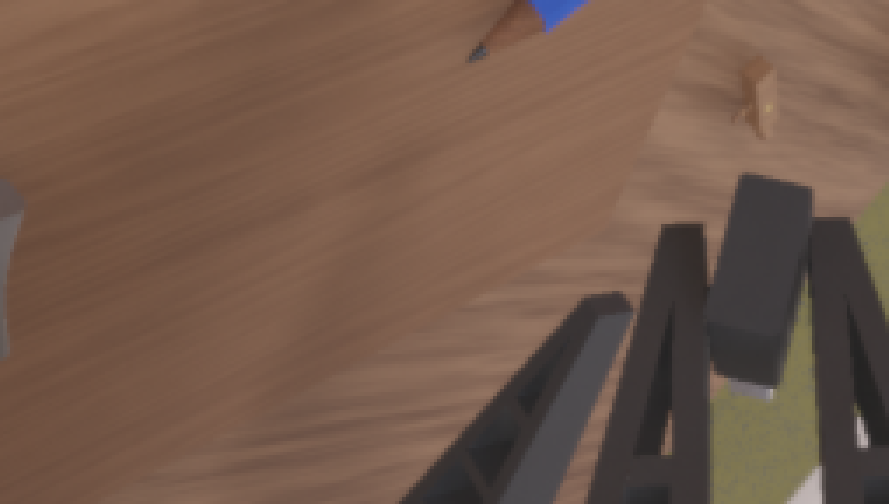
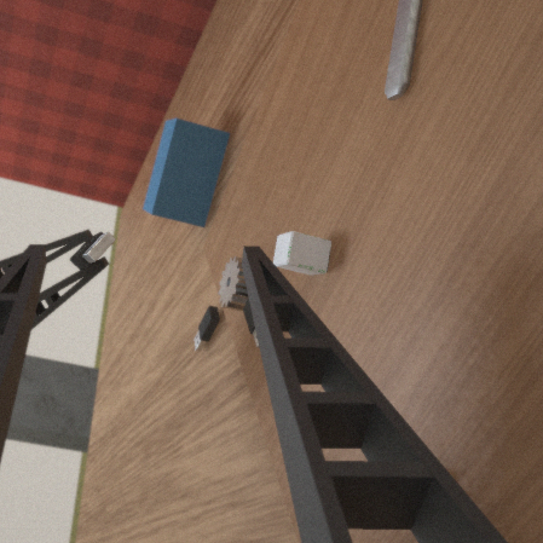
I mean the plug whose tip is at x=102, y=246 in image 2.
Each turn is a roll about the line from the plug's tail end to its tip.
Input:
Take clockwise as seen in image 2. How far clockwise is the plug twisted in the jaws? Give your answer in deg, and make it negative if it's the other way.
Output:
-15.8

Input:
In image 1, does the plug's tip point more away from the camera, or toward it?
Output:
away

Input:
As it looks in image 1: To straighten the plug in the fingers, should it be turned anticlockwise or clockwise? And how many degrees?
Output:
anticlockwise, 15.8°

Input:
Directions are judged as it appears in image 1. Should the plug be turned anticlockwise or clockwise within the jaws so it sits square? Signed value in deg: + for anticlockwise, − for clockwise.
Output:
+15.8
